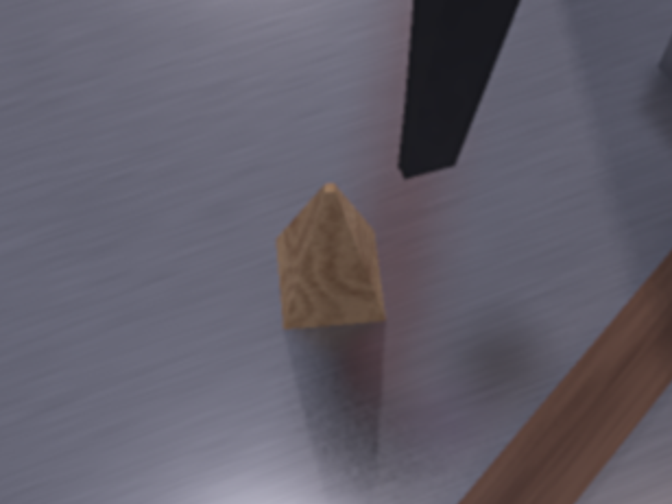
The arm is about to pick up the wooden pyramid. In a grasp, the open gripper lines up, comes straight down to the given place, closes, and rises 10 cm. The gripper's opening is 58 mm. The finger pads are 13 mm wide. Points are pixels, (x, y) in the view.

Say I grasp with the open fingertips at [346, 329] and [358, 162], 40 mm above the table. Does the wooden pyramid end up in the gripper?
Yes.
